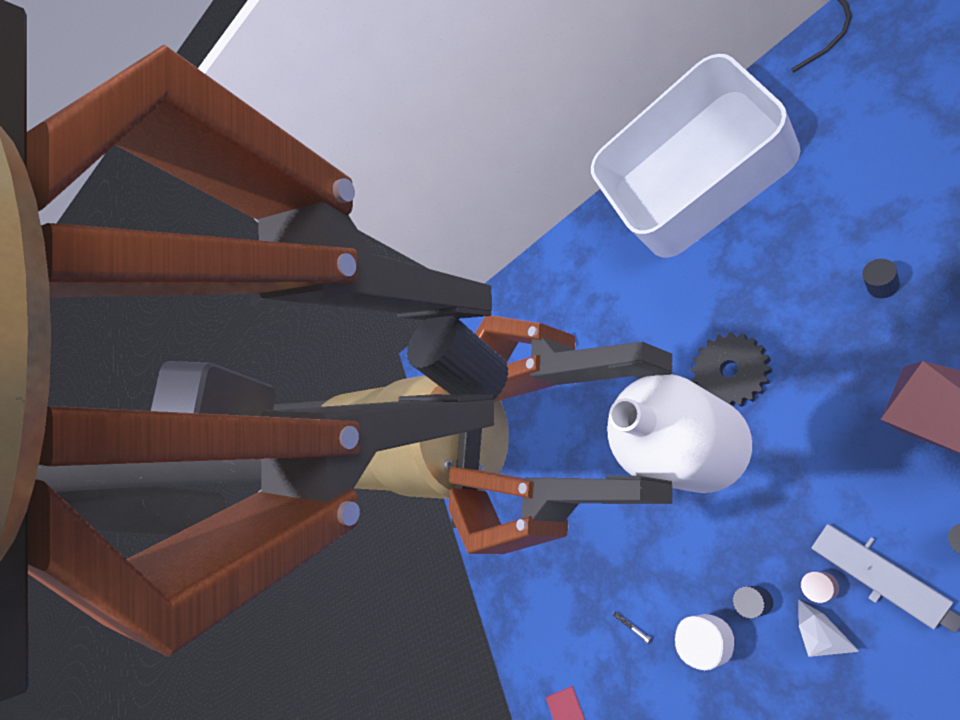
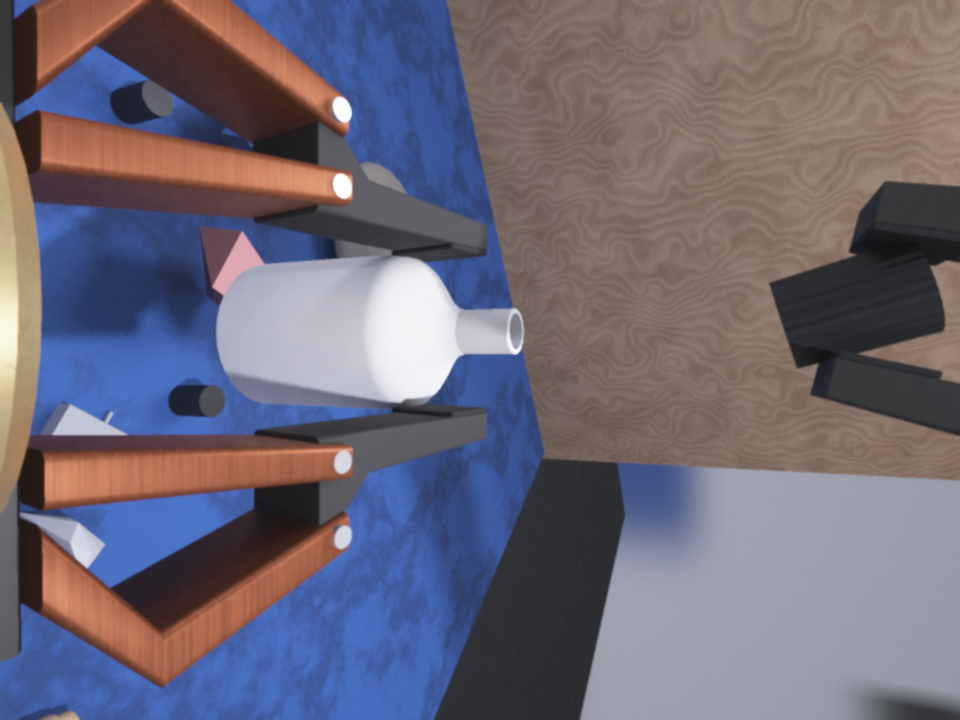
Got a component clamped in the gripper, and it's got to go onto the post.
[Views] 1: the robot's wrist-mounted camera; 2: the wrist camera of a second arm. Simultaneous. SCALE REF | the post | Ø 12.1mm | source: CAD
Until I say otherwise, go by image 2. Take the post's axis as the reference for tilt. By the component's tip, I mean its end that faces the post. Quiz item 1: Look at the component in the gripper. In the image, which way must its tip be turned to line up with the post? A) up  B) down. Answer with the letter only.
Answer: A
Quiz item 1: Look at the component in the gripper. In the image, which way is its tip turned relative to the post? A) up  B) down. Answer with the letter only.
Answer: B
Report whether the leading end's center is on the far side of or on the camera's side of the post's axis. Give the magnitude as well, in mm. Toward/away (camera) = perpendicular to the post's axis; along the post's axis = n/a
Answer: 16.0 mm to the camera's side
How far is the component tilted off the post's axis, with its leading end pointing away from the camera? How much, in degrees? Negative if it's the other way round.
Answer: +2
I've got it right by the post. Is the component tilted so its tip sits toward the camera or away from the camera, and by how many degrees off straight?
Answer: Tip away from the camera, 2°
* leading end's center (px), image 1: [483, 381]
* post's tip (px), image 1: [624, 414]
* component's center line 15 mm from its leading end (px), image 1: [452, 356]
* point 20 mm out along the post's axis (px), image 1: [598, 404]
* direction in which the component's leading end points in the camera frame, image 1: [0.59, 0.50, 0.63]
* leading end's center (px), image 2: [782, 325]
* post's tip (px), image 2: [515, 331]
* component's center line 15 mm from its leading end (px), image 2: [867, 301]
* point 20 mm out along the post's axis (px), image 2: [590, 330]
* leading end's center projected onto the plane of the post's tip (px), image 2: [492, 329]
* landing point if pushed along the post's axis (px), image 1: [584, 415]
